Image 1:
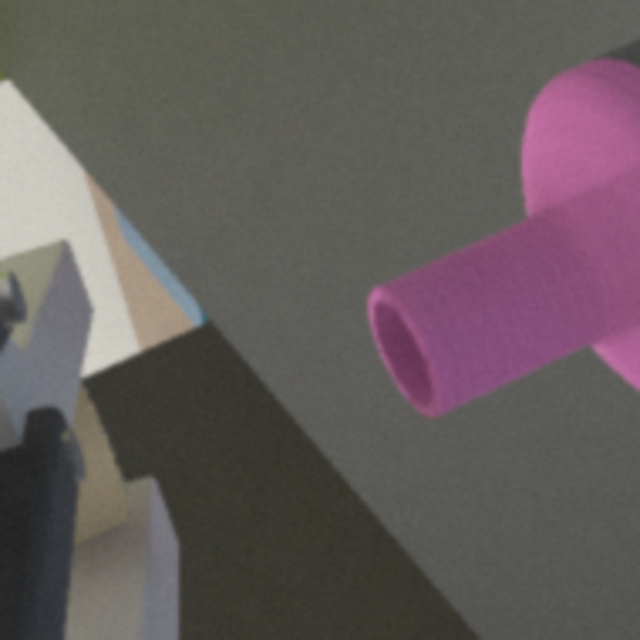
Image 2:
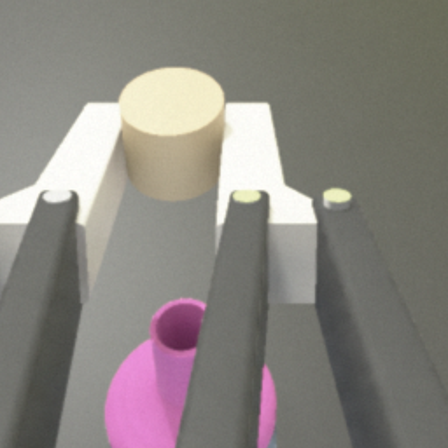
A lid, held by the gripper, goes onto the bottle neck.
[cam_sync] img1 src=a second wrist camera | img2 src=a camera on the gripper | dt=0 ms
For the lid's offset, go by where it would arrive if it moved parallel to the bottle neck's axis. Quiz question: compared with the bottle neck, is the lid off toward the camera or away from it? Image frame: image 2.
Away from it
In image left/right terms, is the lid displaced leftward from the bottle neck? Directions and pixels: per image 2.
No
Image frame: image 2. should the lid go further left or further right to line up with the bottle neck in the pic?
further left
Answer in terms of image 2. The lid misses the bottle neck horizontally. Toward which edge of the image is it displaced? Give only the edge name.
right
